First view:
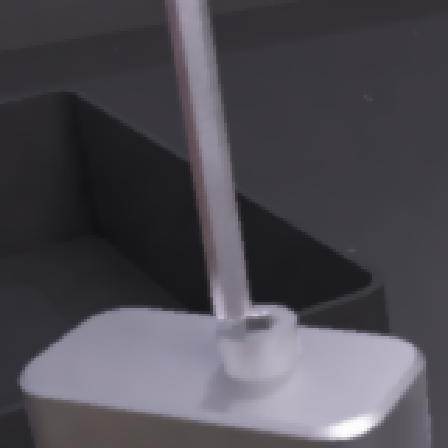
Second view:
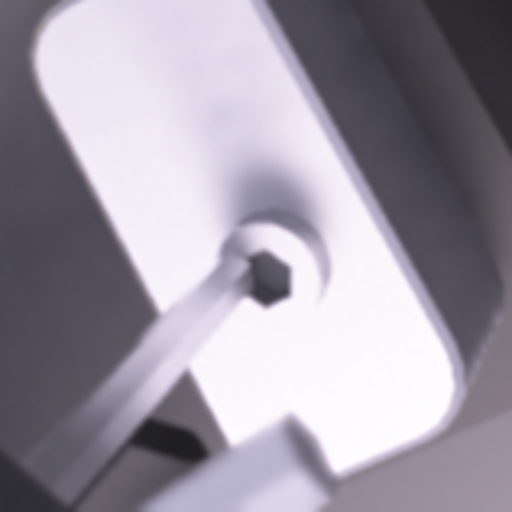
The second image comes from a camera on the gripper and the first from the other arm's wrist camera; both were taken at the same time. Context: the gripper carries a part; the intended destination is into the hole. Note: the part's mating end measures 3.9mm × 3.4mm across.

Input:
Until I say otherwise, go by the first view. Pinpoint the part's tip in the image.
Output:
(233, 314)

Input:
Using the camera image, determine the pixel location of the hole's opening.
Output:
(256, 322)

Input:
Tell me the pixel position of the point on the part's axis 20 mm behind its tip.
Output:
(206, 132)

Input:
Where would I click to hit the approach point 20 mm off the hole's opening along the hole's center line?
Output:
(229, 145)

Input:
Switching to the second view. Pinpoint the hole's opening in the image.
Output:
(265, 278)

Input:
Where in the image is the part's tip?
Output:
(232, 275)

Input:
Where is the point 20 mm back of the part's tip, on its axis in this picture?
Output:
(165, 349)

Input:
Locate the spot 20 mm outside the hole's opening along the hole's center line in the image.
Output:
(200, 354)

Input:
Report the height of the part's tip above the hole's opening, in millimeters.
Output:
2 mm

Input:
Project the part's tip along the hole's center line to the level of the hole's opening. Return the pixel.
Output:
(237, 269)

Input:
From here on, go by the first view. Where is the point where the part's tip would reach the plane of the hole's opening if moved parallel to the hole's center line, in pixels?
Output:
(235, 328)

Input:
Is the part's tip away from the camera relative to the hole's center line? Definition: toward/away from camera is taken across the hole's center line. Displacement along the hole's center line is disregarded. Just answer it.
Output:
no

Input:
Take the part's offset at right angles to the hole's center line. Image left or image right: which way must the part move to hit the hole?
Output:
Image right

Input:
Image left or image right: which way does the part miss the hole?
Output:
Image left

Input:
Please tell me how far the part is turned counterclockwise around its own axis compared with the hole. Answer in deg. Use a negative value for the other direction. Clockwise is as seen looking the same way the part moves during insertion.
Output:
6
